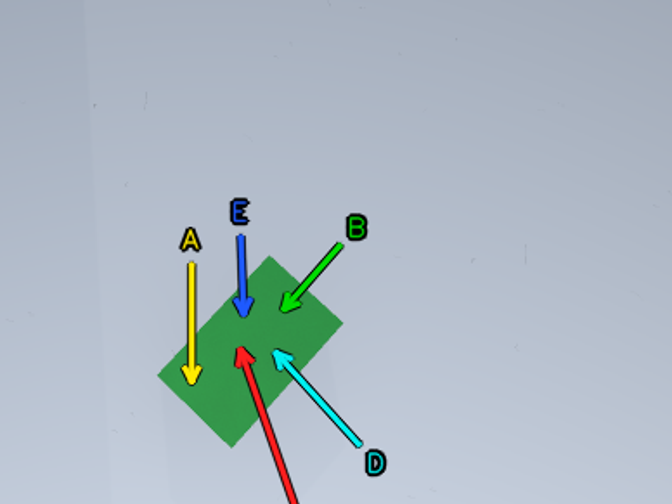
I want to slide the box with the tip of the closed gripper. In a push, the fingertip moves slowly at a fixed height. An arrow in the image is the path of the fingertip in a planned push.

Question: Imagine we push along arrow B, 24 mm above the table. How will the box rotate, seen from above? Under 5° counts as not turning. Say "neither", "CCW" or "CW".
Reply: neither
